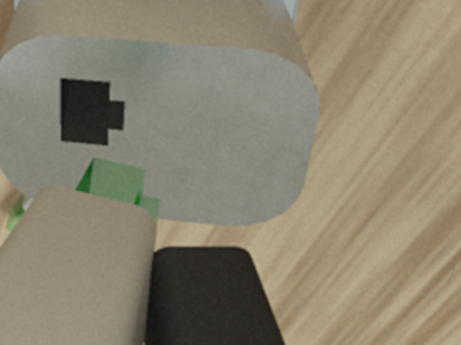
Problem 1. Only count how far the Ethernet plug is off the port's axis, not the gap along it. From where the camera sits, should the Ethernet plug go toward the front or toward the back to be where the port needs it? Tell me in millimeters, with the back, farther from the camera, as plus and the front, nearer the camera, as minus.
-1.0 mm

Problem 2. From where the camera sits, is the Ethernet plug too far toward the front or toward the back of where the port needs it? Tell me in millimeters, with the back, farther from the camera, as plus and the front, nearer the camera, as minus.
+1.0 mm

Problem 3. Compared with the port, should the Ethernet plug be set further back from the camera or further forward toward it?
Further forward

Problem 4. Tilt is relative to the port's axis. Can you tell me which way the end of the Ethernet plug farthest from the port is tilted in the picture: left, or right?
Left

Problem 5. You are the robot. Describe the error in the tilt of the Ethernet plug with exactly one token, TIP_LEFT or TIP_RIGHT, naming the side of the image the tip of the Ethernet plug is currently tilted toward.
TIP_RIGHT

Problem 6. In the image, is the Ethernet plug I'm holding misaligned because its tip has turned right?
Yes

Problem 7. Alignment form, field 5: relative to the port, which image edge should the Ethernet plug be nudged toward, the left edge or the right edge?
Left edge

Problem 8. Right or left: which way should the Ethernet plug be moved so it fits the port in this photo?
left

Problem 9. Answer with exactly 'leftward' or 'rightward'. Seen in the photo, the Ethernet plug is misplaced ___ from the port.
rightward

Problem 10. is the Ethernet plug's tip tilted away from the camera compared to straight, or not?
yes

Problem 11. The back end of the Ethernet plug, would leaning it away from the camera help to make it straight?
Yes
